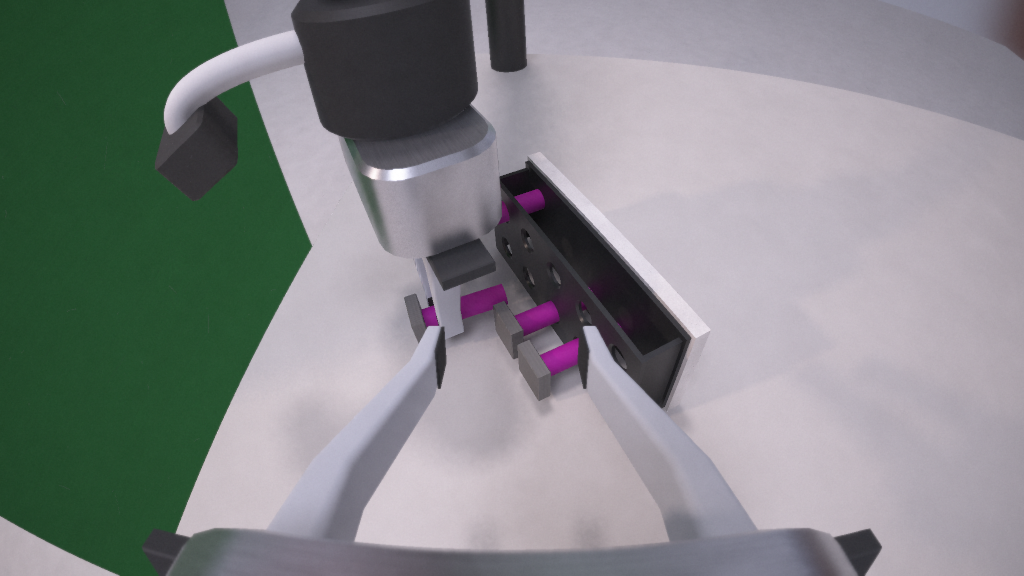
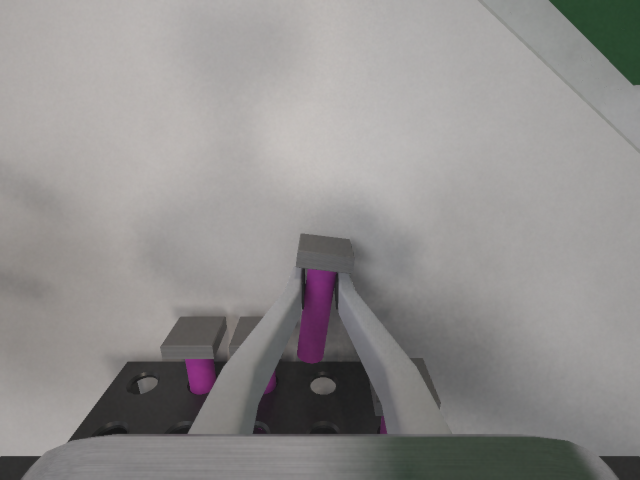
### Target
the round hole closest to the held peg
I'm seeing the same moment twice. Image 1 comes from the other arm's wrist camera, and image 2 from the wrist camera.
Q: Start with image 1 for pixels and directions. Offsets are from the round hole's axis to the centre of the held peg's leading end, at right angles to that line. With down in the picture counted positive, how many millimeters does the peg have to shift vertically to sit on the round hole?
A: -3.9 mm
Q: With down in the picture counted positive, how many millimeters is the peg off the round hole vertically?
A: 3.9 mm
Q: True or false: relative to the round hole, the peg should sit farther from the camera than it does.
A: True
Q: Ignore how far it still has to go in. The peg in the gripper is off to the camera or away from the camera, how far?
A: To the camera, 5.6 mm.
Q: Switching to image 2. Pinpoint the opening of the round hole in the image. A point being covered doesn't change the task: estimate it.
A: (323, 382)
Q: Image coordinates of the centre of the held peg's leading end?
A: (310, 354)
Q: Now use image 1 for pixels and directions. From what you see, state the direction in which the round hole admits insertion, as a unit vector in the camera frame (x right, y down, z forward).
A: [0.90, -0.36, 0.26]
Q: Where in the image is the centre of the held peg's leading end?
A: (504, 294)
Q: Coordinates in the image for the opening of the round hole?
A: (528, 277)
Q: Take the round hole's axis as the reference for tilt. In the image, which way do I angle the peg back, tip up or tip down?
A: Tip up
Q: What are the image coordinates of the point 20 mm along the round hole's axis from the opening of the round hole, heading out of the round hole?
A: (499, 289)
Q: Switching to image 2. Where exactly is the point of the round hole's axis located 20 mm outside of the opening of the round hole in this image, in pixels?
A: (323, 351)
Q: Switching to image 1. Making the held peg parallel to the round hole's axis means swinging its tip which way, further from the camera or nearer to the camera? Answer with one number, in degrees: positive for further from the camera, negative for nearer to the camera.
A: 7
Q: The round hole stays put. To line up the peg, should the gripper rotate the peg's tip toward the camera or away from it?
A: Rotate the tip 7° away from the camera.
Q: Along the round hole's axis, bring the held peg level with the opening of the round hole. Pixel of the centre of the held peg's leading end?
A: (533, 282)
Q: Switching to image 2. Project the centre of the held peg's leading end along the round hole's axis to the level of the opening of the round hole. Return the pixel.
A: (310, 385)
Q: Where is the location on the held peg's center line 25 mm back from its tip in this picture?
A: (316, 310)
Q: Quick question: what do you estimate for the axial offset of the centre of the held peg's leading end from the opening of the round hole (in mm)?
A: 19.9 mm
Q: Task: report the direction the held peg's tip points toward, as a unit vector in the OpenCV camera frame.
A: [-0.13, 0.94, 0.32]
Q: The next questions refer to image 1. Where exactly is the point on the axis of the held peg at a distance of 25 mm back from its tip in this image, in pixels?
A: (465, 306)
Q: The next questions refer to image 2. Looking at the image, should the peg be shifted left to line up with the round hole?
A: No
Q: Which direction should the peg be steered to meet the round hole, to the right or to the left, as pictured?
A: It should be steered to the right.
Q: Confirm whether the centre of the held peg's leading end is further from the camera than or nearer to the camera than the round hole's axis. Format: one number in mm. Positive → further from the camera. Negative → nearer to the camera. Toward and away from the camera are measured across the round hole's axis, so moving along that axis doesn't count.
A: -1.7
